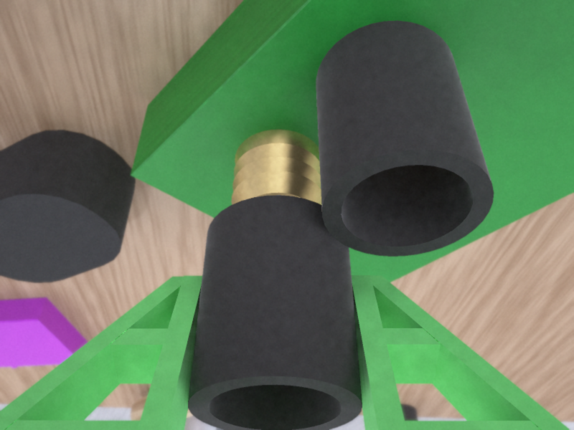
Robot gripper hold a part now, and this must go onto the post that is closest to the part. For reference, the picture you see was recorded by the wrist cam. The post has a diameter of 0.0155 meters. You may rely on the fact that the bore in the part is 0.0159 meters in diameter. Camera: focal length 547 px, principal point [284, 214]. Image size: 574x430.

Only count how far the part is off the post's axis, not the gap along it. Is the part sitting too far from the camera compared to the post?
No
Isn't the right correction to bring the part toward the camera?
No
